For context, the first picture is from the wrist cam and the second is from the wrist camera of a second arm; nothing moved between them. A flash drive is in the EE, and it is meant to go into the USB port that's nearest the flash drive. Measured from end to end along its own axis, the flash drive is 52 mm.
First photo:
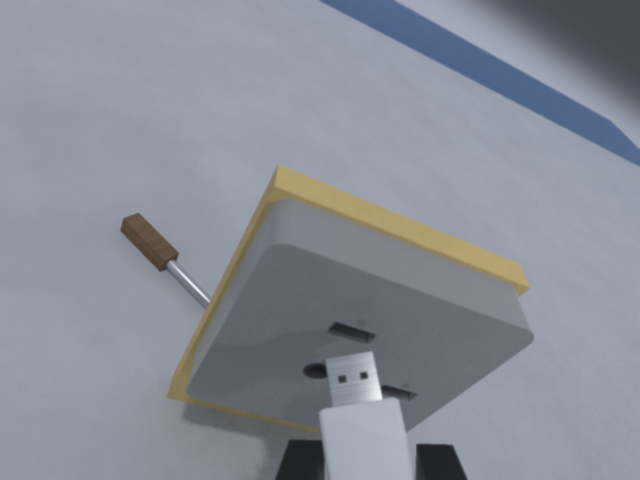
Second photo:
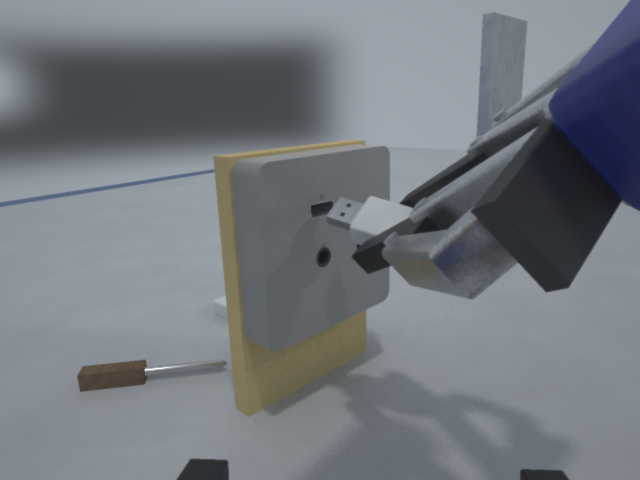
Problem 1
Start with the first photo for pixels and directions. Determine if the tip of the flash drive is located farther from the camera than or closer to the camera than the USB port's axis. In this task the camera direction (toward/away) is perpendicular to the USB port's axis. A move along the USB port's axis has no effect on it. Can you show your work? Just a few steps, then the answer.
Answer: The first photo: tip at (348, 356), USB port at (351, 333)
The second photo: tip at (333, 209), USB port at (322, 209)
Let g be the gap along the axis, d the offset away from the first photo's camera, and s the offset to the right in the first photo
s ≈ -1.0 mm
In the first photo it looks 5.6 mm out along the axis: 0.81 g + 0.59 d = 5.6
In the second photo it looks -0.5 mm across the axis (down is positive): 0.68 d - 0.73 s = -0.5
Solving: g = 8.2 mm, d = -1.8 mm
Final answer: Closer

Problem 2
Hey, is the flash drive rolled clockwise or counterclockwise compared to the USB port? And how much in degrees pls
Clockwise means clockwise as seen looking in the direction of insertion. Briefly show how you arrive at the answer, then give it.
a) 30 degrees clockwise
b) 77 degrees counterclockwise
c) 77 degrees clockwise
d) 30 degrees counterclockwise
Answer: Across its tip, its midline runs from (325, 360) to (372, 352)
Matched to the USB port, that would run from (328, 356) to (368, 356)
So it's rolled about 30° counterclockwise
Final answer: d

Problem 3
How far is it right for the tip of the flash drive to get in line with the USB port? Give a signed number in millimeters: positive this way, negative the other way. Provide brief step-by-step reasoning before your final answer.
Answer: Tip at (348, 356), USB port at (351, 333)
Gap along the axis ≈ 8.3 mm
Pushed straight in, it lands at (347, 329)
Its miss has a component of 3.8 px left
Scale that way ≈ 3.77 px/mm
Offset = 3.8 / 3.77 = 1.0 mm
Final answer: 1.0

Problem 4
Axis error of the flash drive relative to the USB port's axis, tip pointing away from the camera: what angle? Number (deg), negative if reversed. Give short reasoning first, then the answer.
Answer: If it were straight, the flash drive would be seen about 57° from end-on
It's seen about 76° from end-on
Its rear end leans 76 - 57 = 19° farther from the camera, so its tip points closer to the camera
Final answer: -19

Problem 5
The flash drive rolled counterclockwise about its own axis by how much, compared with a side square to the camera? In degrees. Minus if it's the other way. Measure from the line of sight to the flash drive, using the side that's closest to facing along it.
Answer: -3

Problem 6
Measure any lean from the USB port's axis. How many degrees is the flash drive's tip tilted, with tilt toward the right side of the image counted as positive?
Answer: -8°

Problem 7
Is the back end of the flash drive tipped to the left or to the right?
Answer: right
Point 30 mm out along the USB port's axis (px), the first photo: (356, 447)
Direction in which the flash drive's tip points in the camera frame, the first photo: [-0.15, -0.86, 0.48]
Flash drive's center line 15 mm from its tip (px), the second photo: (367, 220)
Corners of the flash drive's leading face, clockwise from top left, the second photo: (339, 196), (340, 203), (326, 223), (325, 216)
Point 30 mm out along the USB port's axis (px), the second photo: (379, 219)
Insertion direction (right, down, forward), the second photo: [-0.70, -0.17, 0.69]
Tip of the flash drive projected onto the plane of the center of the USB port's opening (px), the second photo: (318, 207)

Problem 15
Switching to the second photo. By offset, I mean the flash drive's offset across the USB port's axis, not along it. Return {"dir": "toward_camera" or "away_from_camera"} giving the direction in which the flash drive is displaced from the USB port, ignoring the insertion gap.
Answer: {"dir": "toward_camera"}
